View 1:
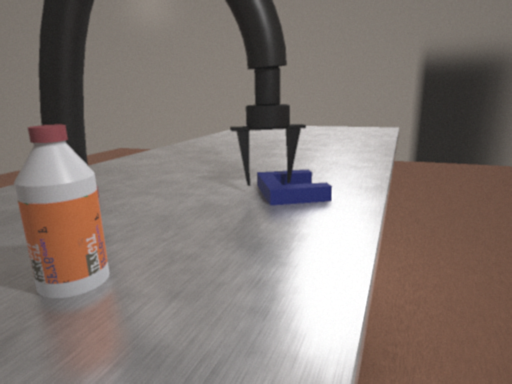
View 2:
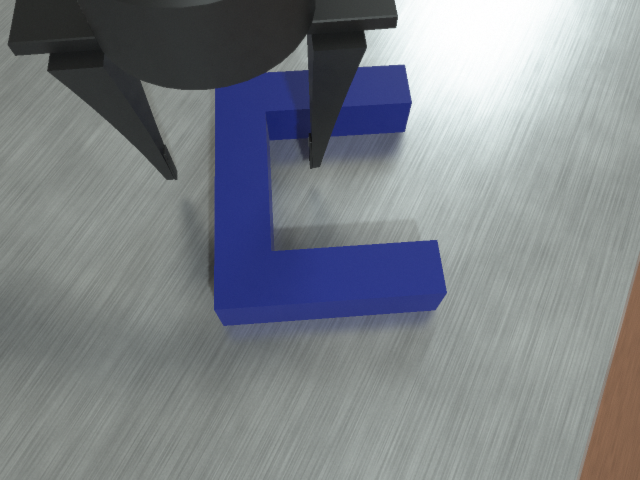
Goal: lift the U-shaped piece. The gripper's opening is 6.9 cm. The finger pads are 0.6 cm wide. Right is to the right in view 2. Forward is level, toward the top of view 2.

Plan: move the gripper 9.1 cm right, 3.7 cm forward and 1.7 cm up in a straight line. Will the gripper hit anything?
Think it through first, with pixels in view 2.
Path of the gripper's tip: (243, 170) to (417, 92)
Height above the table: 1.5 cm to 3.2 cm
After 2.4 cm, a finger hits the U-shaped piece at (215, 153).
Answer: Yes
